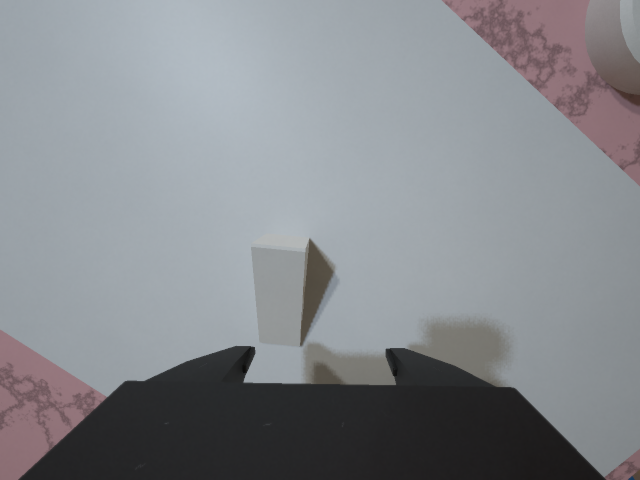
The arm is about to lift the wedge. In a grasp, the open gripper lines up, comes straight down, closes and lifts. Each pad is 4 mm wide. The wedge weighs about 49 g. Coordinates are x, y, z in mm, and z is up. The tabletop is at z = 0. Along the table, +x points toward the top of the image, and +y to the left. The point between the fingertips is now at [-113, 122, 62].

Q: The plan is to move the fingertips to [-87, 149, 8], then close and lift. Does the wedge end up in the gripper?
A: Yes.
